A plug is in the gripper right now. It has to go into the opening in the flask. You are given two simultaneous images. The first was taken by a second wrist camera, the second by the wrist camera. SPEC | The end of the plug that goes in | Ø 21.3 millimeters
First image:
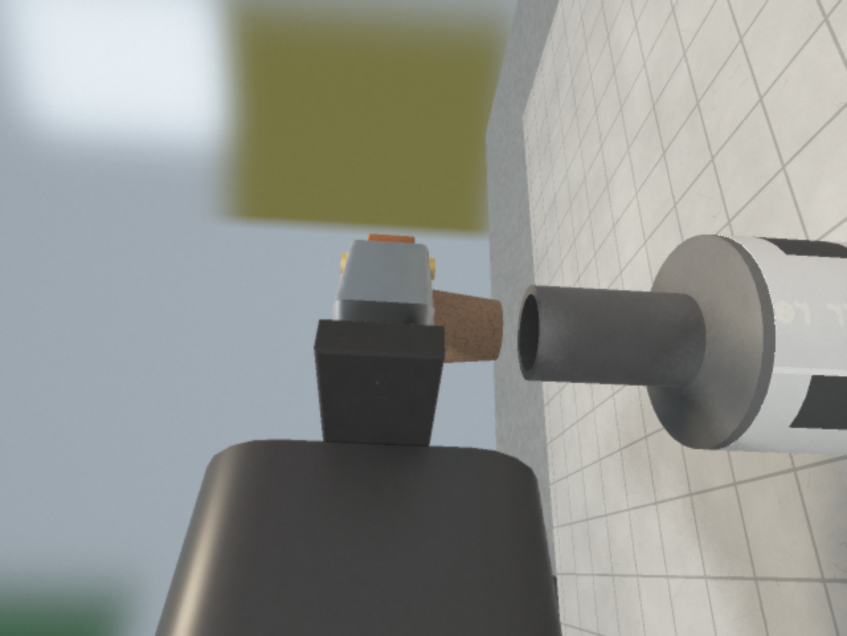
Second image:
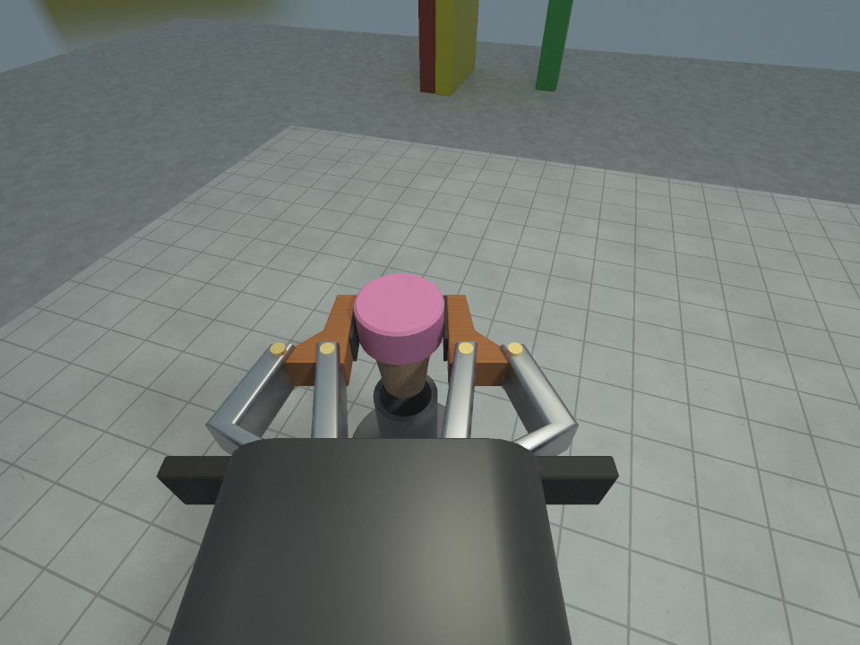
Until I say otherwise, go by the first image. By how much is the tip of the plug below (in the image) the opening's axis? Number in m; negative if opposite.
0.000
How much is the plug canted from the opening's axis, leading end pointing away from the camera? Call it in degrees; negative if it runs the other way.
0
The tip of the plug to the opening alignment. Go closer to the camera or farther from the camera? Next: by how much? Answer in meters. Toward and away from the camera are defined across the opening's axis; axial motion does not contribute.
0.000 m
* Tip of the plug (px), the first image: x=496, y=330
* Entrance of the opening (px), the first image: x=528, y=332
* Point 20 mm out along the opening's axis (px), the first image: x=458, y=329
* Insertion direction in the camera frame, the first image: [1.00, 0.05, 0.05]
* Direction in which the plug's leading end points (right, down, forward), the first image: [1.00, 0.06, 0.06]
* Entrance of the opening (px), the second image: x=405, y=393
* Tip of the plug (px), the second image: x=404, y=380
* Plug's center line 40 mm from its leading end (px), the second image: x=399, y=308
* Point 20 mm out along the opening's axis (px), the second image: x=403, y=363
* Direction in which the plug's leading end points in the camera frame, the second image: [0.00, 0.70, 0.72]
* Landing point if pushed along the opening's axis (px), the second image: x=405, y=393
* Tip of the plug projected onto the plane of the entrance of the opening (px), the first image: x=528, y=332
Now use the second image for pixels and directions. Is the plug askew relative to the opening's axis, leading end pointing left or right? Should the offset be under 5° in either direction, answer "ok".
ok
